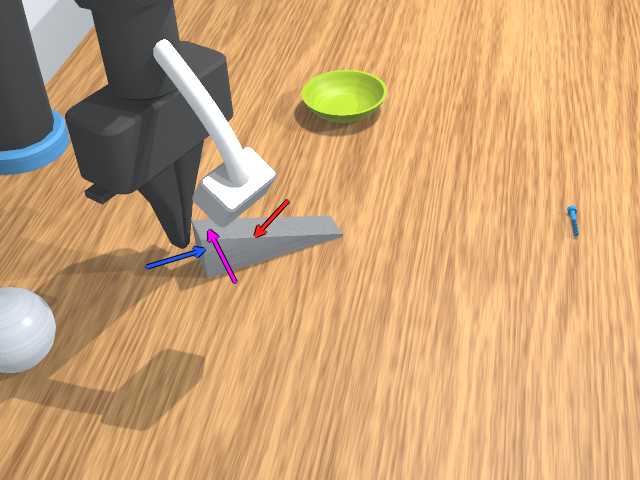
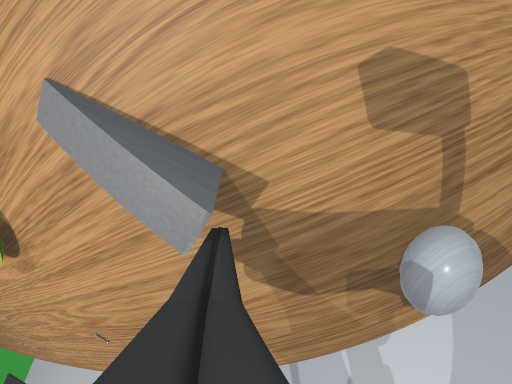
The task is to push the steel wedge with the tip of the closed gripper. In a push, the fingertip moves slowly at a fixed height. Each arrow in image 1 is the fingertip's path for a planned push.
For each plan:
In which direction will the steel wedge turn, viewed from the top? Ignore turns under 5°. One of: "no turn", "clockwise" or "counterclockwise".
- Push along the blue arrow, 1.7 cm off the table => no turn
